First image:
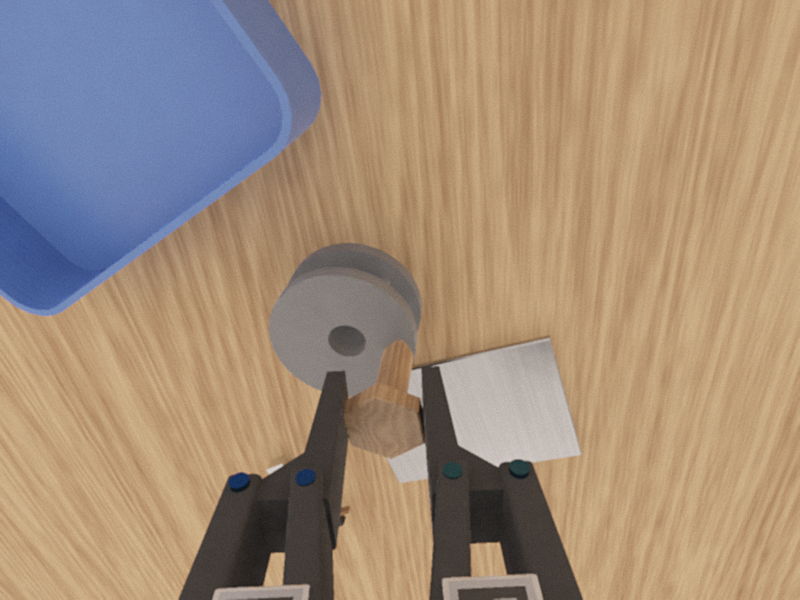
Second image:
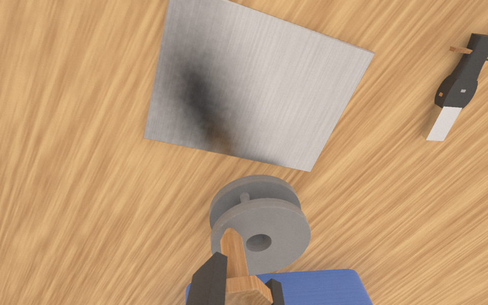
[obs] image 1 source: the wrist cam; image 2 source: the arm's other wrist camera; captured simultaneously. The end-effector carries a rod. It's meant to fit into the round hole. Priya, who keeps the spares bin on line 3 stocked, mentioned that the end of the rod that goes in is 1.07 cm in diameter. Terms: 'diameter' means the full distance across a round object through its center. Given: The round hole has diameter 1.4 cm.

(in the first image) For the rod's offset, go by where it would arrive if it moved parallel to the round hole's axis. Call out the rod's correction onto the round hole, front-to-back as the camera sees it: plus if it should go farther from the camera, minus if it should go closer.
+4.9 mm
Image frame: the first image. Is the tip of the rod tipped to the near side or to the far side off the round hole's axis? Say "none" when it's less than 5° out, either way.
none
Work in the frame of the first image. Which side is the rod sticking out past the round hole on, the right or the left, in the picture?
right
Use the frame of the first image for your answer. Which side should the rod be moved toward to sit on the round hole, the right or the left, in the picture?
left
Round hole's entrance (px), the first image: (347, 341)
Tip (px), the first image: (400, 344)
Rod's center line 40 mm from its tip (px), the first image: (383, 429)
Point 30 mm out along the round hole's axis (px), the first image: (327, 398)
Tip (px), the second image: (229, 230)
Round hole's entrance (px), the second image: (258, 243)
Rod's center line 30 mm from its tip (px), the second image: (237, 284)
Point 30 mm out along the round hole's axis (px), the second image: (270, 296)
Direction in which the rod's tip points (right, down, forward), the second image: [-0.15, -0.54, 0.83]
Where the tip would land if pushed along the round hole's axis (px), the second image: (229, 230)
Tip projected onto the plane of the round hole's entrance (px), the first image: (400, 344)
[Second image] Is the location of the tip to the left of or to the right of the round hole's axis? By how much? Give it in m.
Left, 0.0136 m
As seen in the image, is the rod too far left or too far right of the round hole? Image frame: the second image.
Too far left
